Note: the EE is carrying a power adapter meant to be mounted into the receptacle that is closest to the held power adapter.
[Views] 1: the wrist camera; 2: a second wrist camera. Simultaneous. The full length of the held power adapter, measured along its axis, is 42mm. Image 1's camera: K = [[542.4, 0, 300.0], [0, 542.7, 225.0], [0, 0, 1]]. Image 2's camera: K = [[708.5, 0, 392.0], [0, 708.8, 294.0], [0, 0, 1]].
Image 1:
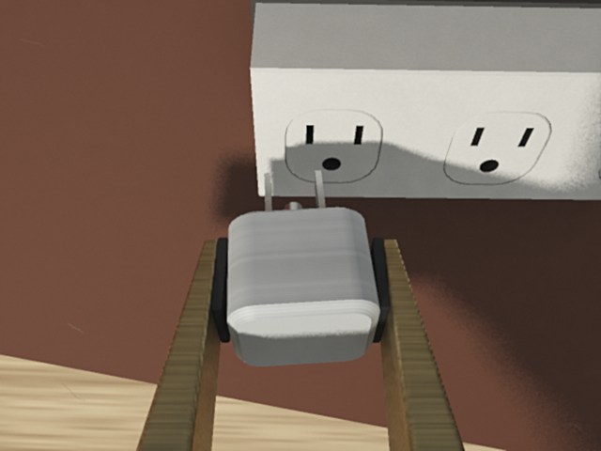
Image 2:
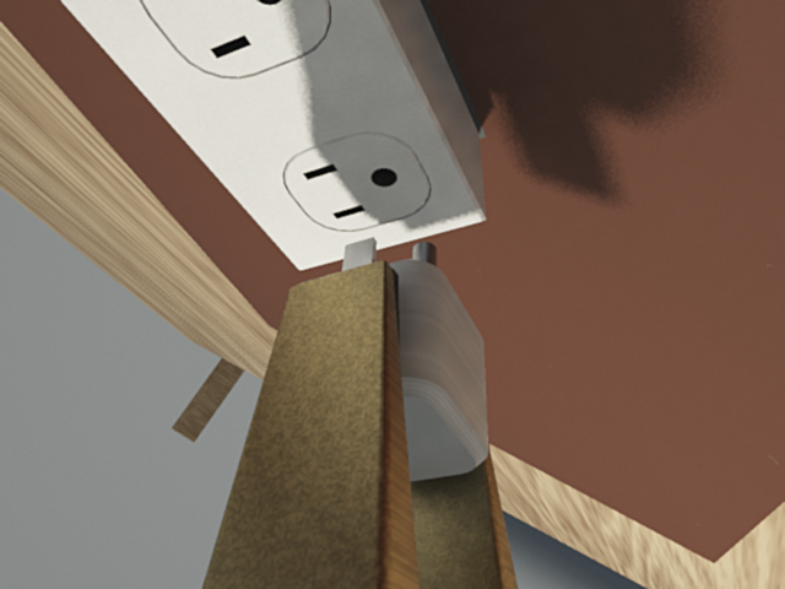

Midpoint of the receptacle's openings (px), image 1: (332, 149)
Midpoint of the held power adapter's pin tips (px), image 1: (292, 192)
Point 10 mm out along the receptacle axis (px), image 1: (334, 177)
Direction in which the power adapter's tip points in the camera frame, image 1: [-0.07, -0.80, 0.60]
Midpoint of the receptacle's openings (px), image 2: (357, 185)
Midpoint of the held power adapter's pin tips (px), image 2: (397, 255)
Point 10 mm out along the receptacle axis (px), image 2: (355, 223)
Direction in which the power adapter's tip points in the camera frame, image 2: [0.04, -0.78, 0.63]
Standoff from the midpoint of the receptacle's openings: 11.5 mm
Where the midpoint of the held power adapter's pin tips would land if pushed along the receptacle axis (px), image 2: (398, 212)
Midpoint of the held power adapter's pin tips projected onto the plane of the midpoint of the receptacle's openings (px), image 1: (293, 160)
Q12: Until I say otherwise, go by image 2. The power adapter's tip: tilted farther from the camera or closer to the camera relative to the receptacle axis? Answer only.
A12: Farther
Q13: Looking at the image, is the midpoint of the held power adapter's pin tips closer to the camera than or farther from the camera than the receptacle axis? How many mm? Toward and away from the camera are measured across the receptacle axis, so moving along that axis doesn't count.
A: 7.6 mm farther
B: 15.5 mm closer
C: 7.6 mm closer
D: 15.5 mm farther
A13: A
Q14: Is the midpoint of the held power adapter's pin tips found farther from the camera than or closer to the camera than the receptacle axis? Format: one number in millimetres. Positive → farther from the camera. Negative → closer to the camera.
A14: 7.6
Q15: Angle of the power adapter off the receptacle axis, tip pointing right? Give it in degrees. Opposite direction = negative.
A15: 2
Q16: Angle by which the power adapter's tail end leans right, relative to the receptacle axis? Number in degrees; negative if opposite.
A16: -2
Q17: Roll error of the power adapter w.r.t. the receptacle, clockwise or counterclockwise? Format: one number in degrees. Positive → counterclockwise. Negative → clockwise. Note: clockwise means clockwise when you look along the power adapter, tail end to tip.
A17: 1
